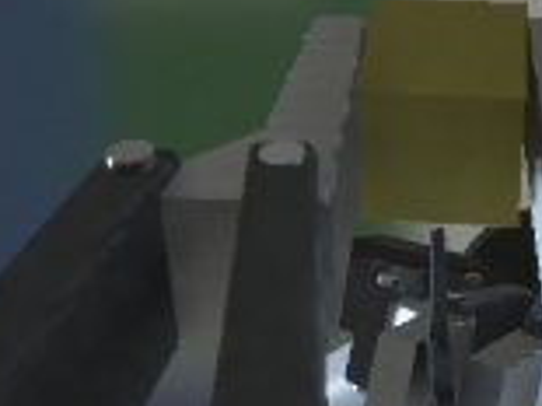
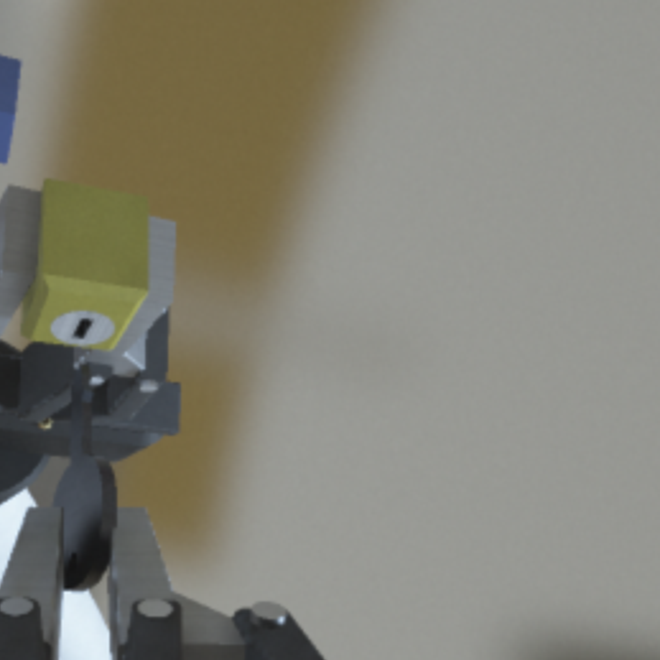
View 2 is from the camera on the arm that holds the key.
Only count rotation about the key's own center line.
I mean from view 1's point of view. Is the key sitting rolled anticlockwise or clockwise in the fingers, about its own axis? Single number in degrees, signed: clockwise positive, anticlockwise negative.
-24
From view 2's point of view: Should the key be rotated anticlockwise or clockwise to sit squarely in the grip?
anticlockwise
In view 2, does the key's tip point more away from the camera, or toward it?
away
